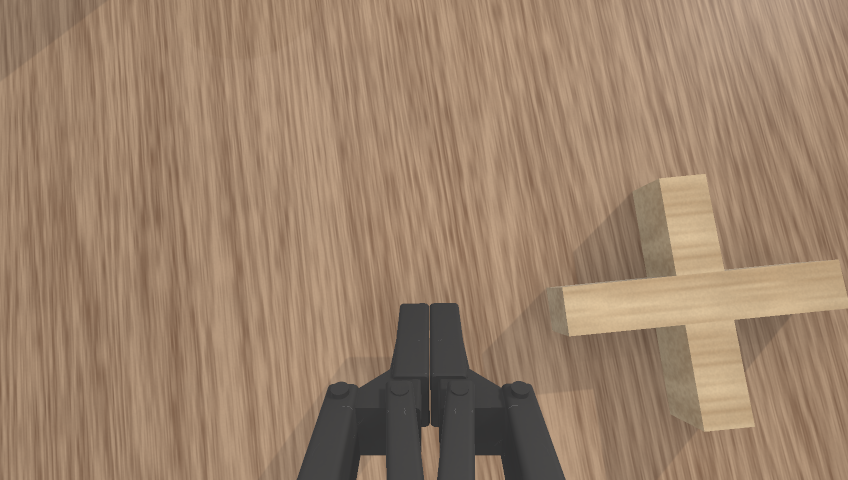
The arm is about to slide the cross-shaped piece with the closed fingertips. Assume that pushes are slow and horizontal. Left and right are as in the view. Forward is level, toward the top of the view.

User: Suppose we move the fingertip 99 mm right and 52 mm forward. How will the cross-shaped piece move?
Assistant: It slides, and turns clockwise by about 45° (seen from above).

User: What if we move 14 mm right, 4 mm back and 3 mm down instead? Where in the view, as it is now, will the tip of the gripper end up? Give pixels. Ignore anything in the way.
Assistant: (467, 336)

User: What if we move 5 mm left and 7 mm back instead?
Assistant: (416, 347)

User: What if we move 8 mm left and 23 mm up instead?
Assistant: (404, 332)

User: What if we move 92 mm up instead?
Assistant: (429, 390)

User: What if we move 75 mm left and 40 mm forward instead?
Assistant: (227, 216)
